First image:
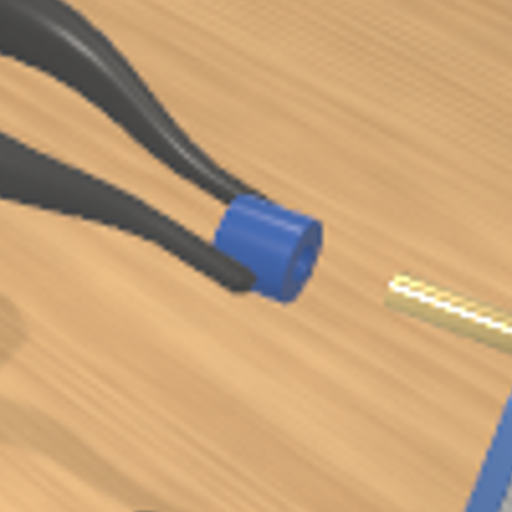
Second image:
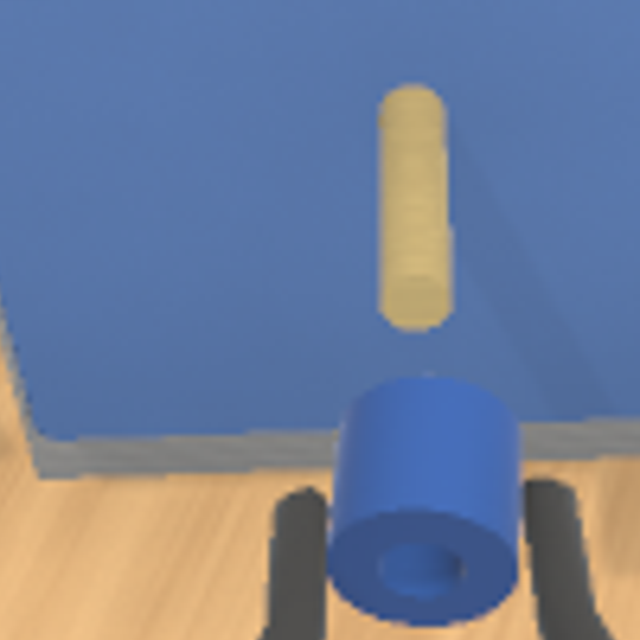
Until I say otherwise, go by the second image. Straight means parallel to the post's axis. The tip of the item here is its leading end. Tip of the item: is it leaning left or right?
Right.
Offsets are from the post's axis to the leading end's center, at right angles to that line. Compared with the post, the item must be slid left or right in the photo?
Left
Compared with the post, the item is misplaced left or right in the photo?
Right
